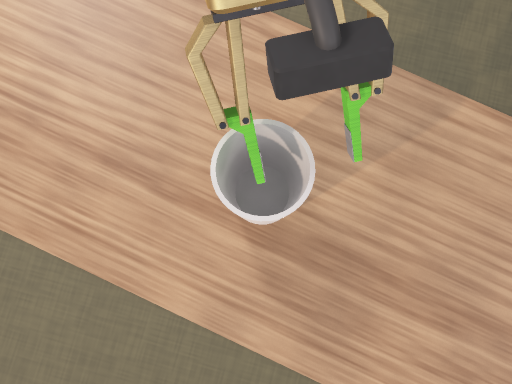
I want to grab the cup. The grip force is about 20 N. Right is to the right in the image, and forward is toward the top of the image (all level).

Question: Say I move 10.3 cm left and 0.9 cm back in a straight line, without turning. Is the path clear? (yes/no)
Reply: no
